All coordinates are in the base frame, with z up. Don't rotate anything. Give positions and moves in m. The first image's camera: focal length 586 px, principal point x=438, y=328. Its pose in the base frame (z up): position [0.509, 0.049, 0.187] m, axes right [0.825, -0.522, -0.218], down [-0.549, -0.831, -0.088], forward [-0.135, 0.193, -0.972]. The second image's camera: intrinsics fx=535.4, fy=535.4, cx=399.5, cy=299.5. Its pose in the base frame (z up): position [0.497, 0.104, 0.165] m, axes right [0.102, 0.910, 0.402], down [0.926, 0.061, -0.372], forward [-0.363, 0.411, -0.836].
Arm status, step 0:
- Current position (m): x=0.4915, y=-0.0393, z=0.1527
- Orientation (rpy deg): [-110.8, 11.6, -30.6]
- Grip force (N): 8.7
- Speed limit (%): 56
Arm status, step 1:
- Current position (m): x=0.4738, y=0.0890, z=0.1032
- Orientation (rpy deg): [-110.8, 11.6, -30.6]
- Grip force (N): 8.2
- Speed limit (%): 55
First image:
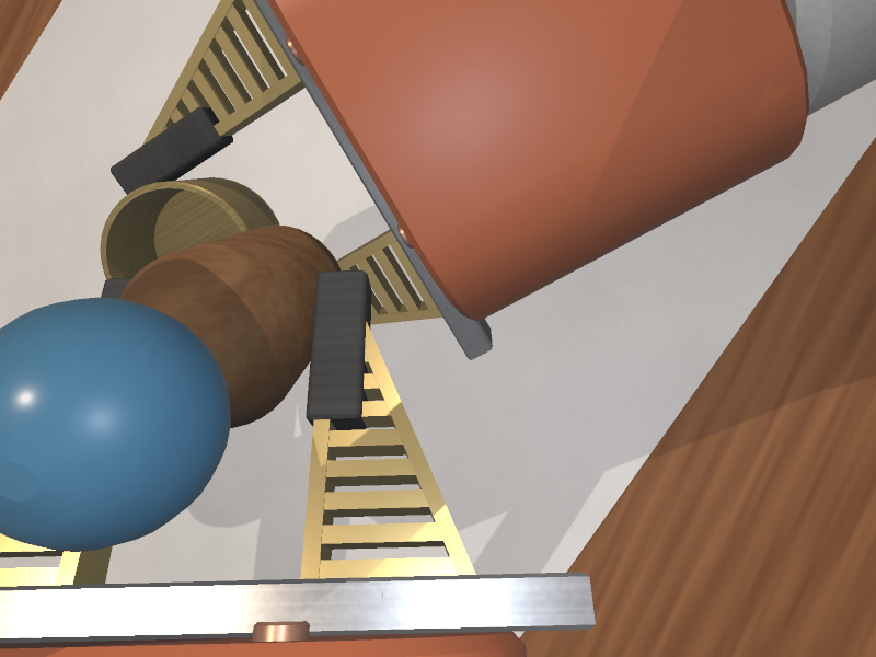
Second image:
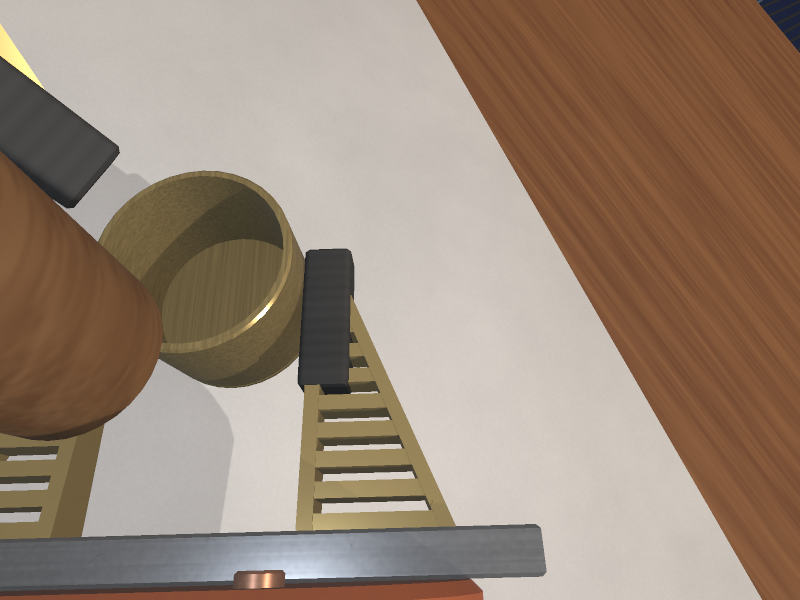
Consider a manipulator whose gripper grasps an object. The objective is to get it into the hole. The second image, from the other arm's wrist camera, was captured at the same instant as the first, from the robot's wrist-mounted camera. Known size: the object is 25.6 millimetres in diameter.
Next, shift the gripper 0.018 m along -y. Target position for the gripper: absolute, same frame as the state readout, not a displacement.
x=0.4738, y=0.0710, z=0.1032
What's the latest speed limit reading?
55%
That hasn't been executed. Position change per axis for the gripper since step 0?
x=-0.0177, y=0.1283, z=-0.0495
